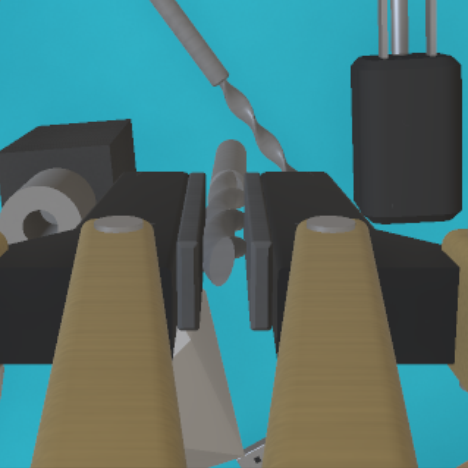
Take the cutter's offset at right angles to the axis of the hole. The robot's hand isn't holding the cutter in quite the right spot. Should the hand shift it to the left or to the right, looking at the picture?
It should shift it to the left.

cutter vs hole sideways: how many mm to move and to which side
41 mm, left

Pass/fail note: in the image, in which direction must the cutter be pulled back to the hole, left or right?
Left

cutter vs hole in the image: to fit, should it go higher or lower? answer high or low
low

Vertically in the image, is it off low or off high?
High

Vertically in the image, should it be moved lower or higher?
Lower
